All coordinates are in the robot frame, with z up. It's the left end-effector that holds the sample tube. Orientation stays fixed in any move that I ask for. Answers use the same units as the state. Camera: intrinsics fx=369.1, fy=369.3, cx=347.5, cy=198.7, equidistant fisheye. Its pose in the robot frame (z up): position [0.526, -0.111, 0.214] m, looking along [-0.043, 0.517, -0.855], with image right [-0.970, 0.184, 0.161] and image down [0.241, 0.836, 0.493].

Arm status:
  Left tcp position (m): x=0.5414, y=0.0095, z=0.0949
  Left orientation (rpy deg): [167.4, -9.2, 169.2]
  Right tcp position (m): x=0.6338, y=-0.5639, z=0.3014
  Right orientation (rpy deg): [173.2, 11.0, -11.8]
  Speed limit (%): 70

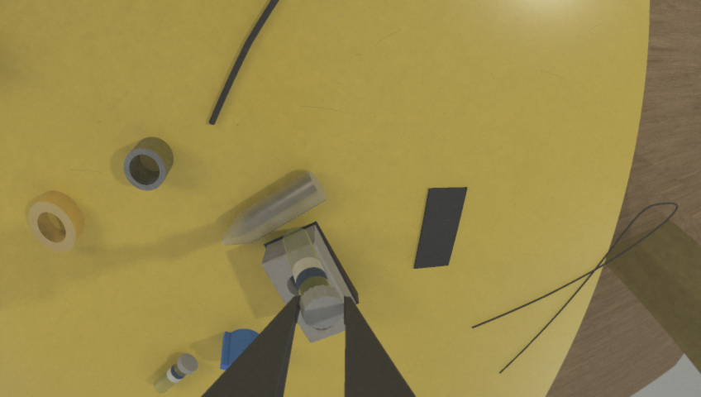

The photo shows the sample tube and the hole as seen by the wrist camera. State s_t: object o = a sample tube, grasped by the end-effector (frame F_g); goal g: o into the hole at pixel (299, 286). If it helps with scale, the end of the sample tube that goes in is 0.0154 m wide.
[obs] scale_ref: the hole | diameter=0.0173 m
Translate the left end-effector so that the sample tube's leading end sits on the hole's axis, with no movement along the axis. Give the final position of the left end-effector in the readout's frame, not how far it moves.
x=0.5499, y=0.0470, z=0.1033
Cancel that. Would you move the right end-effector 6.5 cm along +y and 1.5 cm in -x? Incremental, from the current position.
x=-0.0150, y=0.0650, z=0.0000
